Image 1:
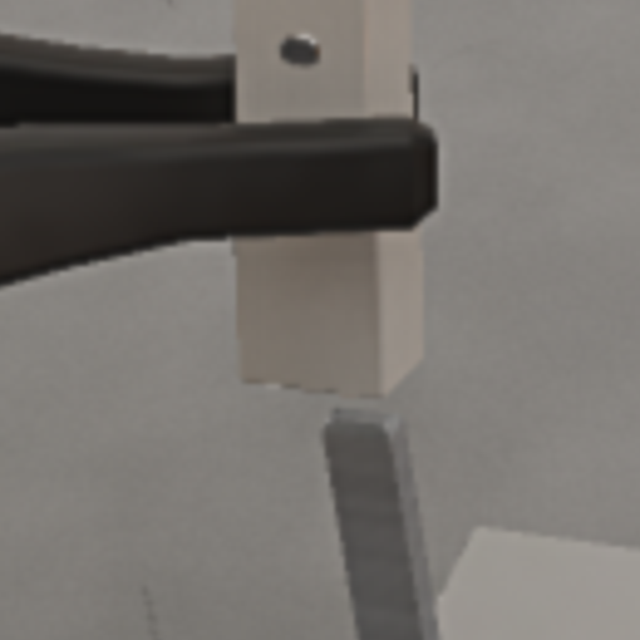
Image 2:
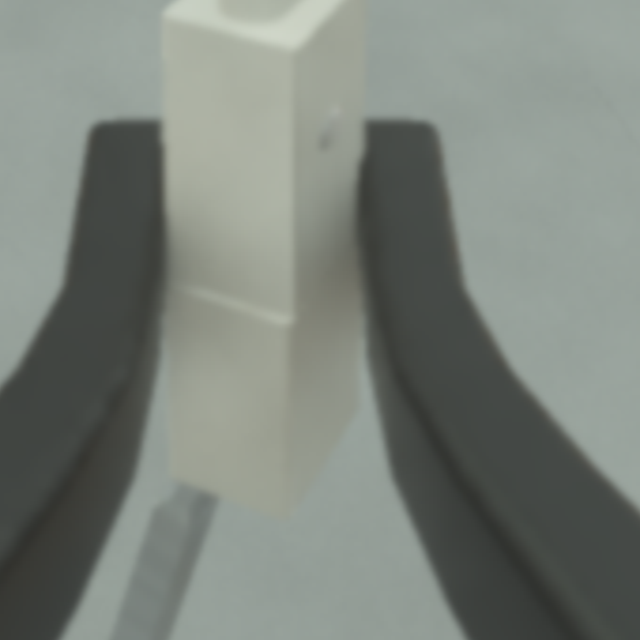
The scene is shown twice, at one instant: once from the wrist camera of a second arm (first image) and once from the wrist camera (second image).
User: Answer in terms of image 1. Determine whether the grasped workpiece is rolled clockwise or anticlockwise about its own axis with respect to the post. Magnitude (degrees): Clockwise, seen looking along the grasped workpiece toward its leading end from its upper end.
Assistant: Anticlockwise, 1°
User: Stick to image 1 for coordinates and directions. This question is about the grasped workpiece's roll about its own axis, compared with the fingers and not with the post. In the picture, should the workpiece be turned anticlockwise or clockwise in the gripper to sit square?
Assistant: anticlockwise
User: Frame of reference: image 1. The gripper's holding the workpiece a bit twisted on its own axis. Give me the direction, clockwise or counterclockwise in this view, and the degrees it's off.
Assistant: Clockwise, 27°
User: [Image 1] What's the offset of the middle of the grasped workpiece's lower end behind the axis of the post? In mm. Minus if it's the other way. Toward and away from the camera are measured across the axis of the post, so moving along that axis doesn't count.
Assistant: -3.5
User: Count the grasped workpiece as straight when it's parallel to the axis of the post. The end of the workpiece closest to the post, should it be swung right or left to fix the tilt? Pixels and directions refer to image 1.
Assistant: It should be swung right.
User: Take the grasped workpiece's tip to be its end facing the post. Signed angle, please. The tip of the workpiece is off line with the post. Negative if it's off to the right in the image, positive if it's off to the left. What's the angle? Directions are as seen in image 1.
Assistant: 8°
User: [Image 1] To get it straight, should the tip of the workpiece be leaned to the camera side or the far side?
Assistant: Lean it 14° to the far side.
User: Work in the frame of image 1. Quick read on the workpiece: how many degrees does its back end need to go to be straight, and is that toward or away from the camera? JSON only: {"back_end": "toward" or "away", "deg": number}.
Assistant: {"back_end": "toward", "deg": 14}
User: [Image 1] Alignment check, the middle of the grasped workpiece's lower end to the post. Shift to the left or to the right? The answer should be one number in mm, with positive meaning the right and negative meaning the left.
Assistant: 1.6
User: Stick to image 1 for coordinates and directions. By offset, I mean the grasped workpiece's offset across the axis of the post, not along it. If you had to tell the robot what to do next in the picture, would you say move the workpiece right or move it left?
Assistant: I'd say move it right.
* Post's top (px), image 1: [361, 416]
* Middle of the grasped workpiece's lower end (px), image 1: [332, 370]
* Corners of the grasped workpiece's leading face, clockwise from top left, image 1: [235, 382], [284, 340], [427, 358], [382, 402]
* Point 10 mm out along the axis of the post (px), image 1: [343, 309]
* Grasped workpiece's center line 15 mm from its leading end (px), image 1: [327, 179]
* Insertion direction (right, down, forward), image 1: [0.13, 0.92, 0.36]
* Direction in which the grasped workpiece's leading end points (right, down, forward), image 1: [0.02, 0.99, 0.11]
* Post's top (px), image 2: [194, 482]
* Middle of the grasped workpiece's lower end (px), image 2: [266, 442]
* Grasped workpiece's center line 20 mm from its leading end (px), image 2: [266, 193]
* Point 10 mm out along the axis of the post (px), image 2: [227, 385]
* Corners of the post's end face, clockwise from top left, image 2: [200, 456], [217, 467], [187, 509], [170, 498]
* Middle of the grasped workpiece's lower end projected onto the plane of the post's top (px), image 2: [241, 510]
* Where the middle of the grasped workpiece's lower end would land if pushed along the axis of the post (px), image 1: [345, 447]
